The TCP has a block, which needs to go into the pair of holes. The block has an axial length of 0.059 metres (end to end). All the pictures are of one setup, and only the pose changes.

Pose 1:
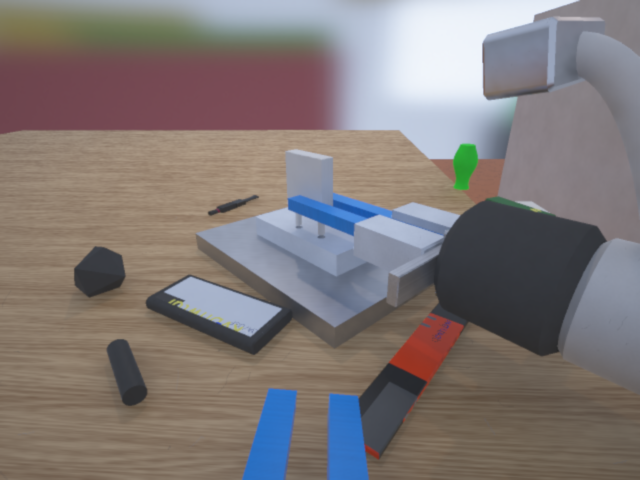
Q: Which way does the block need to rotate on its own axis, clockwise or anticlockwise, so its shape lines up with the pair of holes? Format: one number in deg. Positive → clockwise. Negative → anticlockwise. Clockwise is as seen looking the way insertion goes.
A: 0
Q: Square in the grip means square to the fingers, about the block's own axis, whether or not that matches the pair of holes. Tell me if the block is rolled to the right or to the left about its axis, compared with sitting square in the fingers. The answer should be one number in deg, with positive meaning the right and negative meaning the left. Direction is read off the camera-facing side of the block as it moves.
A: 0
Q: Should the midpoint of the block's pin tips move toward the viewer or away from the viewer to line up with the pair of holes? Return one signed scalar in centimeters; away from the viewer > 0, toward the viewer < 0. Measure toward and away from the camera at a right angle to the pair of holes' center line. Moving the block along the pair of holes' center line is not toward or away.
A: 0.0
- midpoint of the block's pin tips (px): (309, 229)

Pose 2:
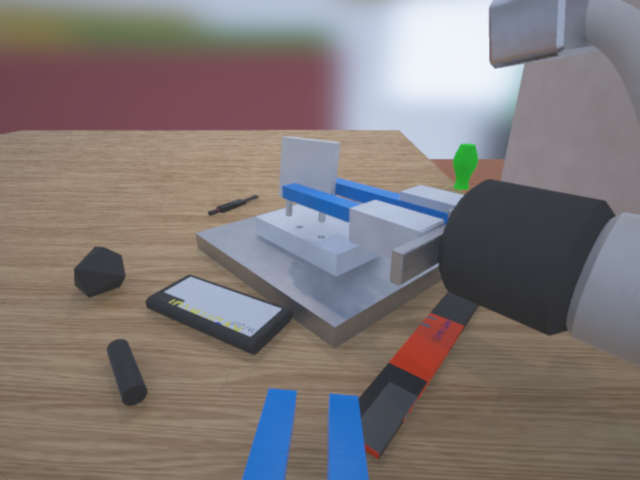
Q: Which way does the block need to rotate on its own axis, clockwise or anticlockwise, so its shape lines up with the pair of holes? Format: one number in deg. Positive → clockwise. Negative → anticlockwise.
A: 29
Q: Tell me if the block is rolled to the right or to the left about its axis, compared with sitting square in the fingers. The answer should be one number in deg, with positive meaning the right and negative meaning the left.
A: 29
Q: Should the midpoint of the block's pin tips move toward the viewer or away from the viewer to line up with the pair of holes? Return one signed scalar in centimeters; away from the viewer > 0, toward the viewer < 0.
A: 0.3
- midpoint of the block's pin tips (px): (304, 218)

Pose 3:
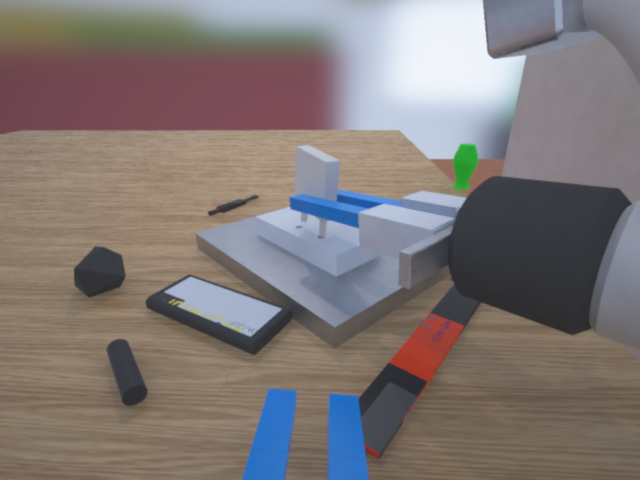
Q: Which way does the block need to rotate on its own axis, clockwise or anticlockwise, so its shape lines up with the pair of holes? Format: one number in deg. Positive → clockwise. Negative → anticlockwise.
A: -9
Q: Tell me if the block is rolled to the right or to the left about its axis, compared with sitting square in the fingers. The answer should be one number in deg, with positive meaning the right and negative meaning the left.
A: -9
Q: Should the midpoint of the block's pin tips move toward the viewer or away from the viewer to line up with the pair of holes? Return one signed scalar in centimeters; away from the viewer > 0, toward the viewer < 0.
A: 0.3
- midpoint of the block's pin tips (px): (312, 227)

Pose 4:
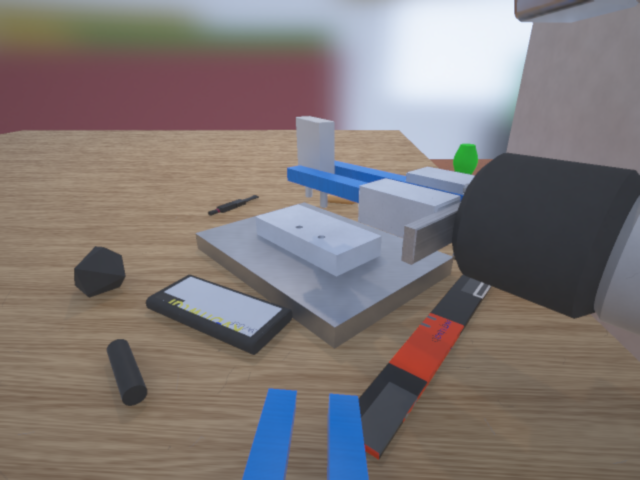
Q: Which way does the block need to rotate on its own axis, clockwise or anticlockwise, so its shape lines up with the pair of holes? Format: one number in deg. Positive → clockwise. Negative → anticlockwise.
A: -17
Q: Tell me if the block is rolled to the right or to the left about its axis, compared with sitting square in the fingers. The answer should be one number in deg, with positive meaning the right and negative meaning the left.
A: -17
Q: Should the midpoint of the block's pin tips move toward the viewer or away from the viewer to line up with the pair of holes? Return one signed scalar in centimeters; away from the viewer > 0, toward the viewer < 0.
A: 0.4
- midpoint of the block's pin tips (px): (316, 201)

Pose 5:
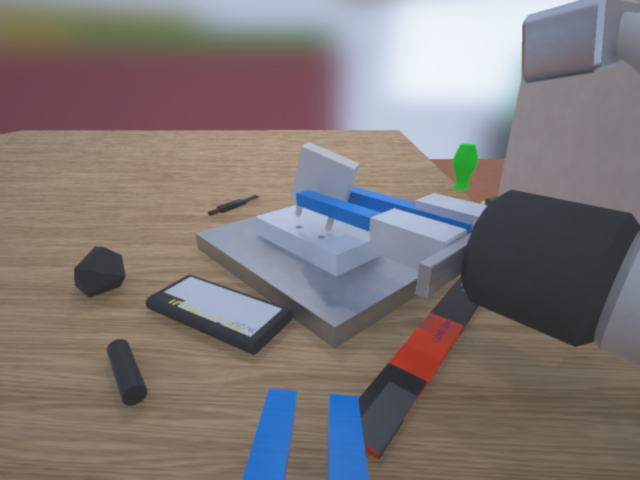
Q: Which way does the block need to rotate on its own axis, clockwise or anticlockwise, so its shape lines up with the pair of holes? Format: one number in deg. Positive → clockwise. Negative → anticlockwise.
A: 24
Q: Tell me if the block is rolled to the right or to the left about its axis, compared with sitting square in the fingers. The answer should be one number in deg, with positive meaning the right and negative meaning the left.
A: 23
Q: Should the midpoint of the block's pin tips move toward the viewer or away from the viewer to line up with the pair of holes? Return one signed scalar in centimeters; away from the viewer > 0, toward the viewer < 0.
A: -0.2
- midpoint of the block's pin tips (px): (312, 222)

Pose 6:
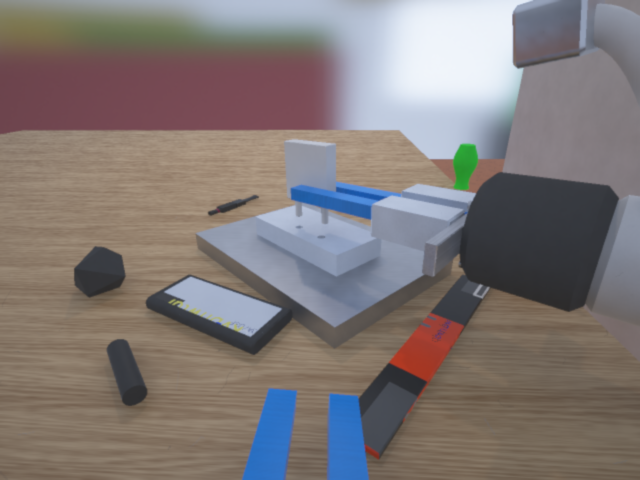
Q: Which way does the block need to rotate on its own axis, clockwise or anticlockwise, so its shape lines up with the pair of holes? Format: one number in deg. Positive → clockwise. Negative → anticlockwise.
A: 7
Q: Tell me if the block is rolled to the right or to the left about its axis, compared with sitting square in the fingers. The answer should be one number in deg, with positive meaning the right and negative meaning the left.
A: 0
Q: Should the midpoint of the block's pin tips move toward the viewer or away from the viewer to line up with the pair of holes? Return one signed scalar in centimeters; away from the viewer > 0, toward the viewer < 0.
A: -0.2
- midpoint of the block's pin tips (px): (311, 219)

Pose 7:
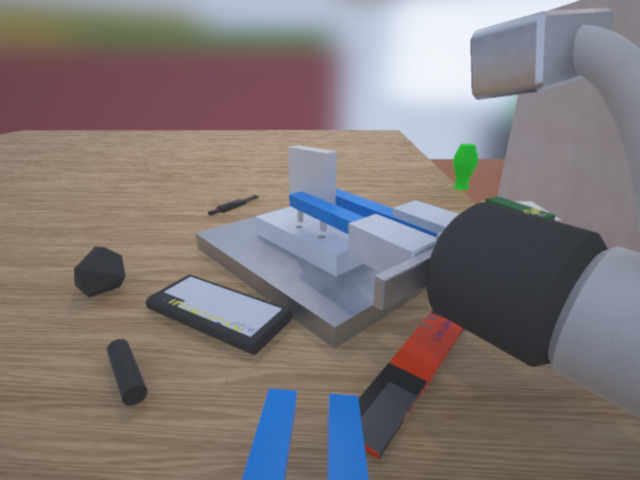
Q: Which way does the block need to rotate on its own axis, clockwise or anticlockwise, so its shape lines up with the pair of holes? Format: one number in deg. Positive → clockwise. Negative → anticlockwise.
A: 1
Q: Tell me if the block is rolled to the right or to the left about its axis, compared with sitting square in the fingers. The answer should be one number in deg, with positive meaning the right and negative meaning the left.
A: 5
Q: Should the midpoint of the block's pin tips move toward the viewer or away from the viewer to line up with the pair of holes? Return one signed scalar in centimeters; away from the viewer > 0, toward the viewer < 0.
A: 0.2
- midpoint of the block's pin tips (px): (311, 226)

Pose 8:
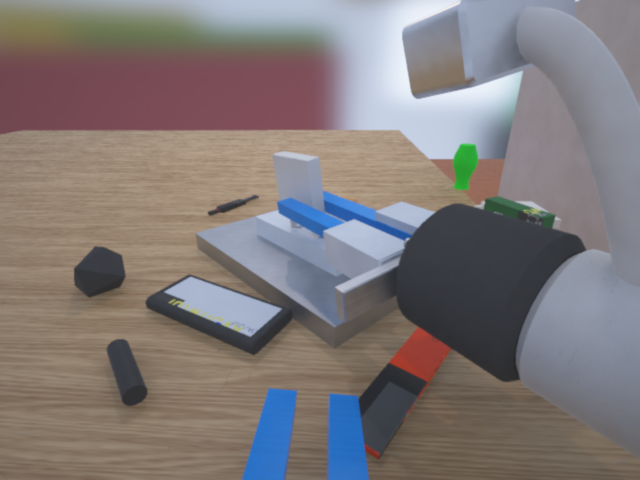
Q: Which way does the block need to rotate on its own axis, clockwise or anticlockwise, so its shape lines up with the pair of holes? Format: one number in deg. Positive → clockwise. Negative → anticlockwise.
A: -1
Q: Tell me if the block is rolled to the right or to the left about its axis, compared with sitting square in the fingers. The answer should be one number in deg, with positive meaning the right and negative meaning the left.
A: 7
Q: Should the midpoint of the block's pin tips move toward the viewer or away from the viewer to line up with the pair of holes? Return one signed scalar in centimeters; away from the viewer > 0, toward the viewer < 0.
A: 0.5
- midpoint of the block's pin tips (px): (304, 231)
